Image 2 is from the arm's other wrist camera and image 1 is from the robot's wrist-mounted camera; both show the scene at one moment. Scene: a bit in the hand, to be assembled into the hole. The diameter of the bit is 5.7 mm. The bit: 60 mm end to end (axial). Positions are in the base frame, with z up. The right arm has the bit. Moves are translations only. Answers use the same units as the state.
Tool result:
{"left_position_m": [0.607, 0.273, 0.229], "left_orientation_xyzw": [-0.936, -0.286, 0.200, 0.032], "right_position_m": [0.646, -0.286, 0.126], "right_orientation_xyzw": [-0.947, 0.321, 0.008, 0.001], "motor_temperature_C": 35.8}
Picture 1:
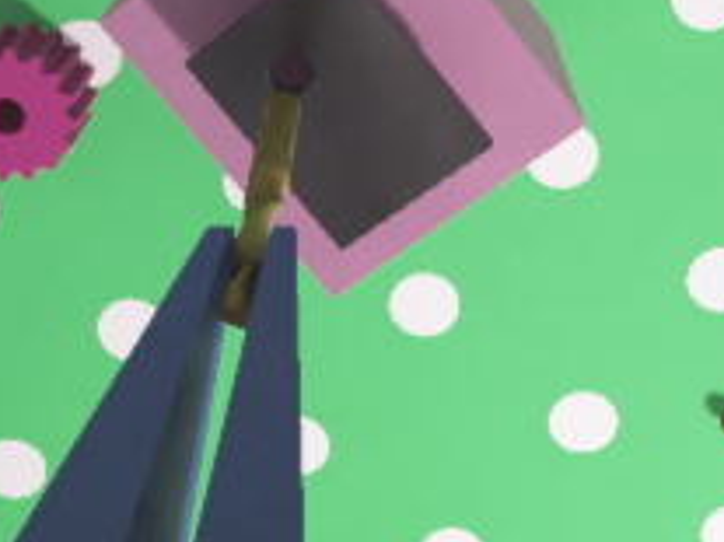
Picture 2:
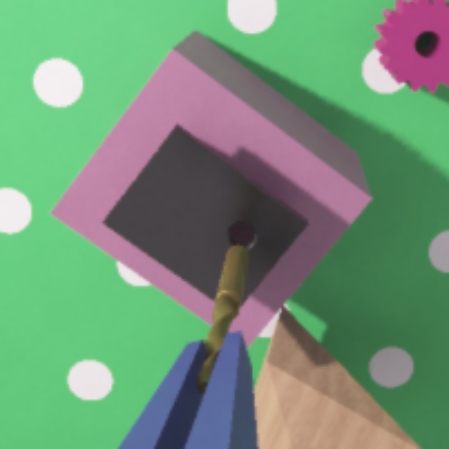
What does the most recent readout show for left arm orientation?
[-0.936, -0.286, 0.200, 0.032]
